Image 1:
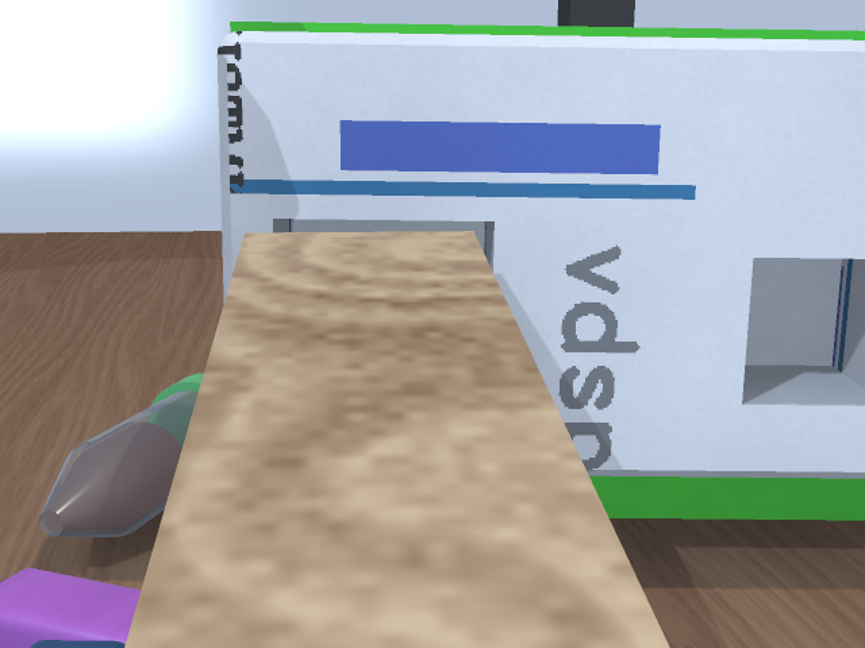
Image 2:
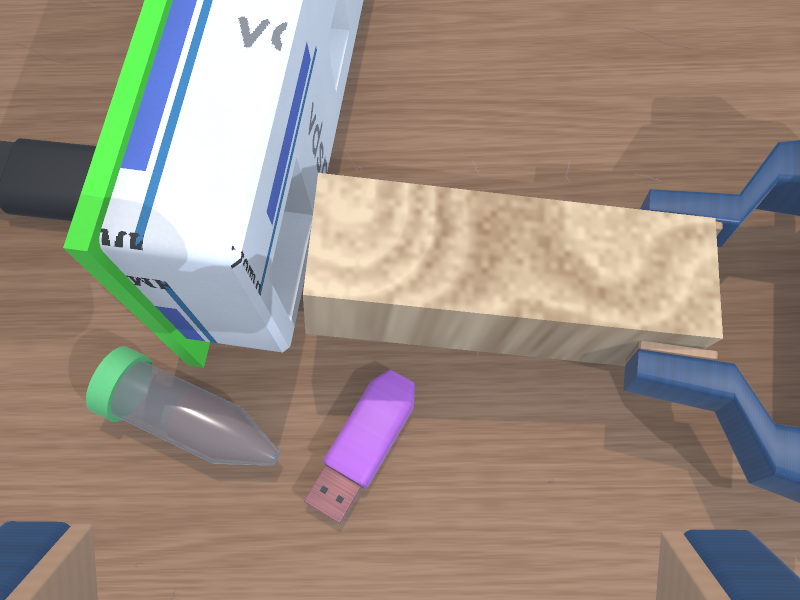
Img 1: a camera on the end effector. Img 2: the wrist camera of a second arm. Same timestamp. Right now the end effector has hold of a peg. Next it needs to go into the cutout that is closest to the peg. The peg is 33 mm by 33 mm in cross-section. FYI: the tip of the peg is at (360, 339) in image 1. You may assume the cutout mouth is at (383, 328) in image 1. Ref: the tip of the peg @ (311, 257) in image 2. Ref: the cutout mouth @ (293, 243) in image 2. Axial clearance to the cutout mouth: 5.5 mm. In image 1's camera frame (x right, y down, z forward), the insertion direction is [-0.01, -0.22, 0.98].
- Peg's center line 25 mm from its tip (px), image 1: (365, 406)
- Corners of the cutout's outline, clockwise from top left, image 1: (272, 218), (494, 221), (489, 432), (276, 430)
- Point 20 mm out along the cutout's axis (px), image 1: (378, 360)
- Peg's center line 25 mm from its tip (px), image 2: (404, 267)
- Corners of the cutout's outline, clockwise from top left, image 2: (296, 156), (313, 215), (290, 321), (269, 277)
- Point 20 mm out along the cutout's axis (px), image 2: (367, 252)
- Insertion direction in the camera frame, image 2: [-0.99, -0.13, 0.08]
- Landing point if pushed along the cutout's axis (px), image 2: (291, 254)
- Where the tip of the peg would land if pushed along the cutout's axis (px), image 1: (362, 330)
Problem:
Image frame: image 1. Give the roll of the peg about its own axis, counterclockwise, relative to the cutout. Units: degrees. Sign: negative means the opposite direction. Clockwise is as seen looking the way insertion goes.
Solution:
0.3
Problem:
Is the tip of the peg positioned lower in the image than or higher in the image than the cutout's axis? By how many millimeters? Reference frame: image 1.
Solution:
0.4 mm lower
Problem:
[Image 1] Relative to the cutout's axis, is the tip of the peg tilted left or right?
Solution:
Left
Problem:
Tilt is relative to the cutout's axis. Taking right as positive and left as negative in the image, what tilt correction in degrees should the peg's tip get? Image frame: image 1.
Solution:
4.3°
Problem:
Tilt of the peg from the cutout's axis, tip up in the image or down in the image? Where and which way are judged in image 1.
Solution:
Up
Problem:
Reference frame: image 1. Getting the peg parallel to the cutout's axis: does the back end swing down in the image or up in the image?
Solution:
Up
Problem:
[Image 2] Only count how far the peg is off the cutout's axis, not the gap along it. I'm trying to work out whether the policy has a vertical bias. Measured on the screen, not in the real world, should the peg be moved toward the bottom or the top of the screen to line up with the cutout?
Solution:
Top
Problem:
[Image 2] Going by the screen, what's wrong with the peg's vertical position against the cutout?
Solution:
It's low
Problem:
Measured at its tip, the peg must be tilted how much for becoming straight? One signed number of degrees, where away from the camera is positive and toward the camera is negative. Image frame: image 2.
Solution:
+8.2°
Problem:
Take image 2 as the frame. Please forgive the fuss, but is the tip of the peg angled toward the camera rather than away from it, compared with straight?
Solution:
Yes
